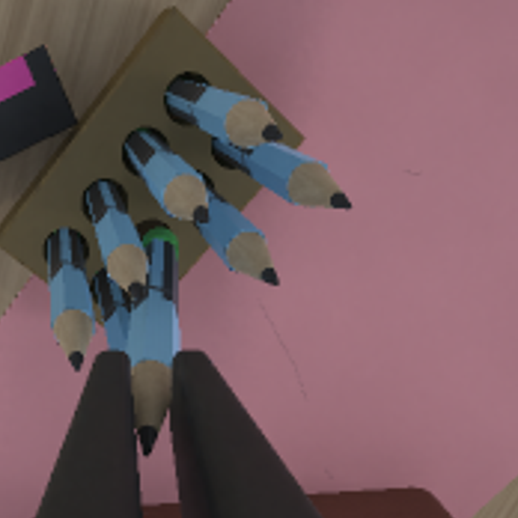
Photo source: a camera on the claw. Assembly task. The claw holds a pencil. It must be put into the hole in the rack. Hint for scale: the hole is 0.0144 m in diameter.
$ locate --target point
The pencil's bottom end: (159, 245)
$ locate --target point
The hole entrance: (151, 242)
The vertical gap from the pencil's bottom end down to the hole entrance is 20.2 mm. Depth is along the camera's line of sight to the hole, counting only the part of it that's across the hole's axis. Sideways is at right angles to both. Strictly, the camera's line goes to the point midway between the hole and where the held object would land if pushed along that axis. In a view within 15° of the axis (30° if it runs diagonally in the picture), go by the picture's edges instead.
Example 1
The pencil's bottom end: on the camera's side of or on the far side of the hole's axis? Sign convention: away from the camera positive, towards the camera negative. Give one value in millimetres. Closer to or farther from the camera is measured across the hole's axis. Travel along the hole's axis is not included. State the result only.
-3.6
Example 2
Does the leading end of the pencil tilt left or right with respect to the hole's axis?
right
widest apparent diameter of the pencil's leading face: 30 px
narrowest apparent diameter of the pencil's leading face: 30 px
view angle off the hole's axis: 16°
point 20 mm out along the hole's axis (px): (159, 259)
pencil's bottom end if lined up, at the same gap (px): (160, 259)
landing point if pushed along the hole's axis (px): (150, 229)
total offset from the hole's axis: 4.0 mm
